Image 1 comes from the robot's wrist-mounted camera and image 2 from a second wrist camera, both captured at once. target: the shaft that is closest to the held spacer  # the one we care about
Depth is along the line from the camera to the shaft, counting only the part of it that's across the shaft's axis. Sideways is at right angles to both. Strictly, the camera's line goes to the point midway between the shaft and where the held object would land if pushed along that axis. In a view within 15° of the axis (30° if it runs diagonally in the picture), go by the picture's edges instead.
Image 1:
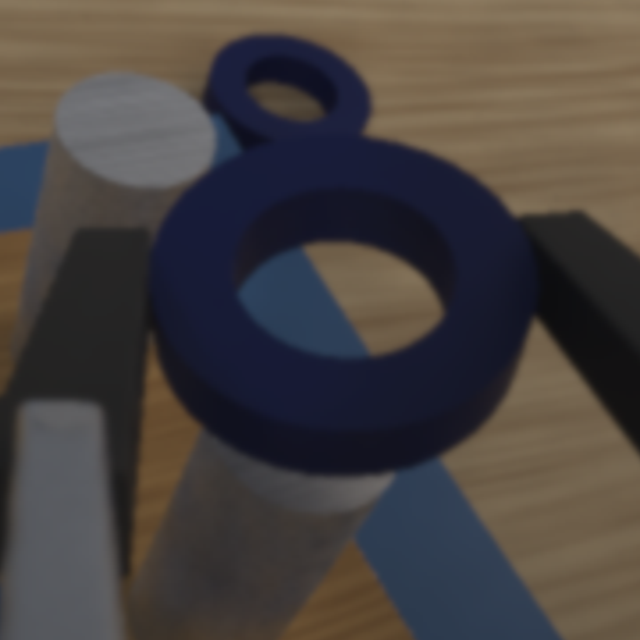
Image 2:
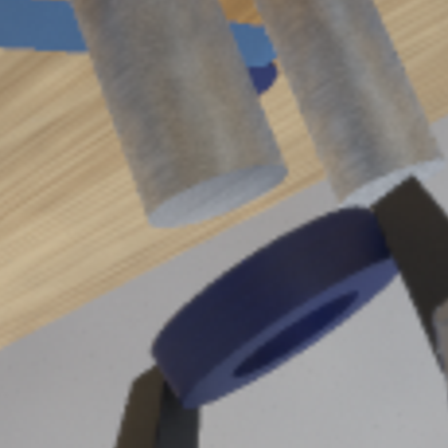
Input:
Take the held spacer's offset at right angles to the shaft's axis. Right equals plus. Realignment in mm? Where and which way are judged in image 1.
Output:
2.8 mm

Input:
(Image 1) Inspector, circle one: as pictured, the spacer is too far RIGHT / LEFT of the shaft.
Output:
Left

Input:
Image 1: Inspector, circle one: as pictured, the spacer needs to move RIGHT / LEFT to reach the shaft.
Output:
Right

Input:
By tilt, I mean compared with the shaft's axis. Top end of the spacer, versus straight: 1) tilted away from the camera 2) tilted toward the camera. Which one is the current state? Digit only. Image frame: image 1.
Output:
2

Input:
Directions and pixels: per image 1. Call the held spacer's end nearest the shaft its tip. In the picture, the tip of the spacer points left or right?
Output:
right

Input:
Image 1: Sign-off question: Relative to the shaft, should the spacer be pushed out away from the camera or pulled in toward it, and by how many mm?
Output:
In toward the camera, 5.5 mm
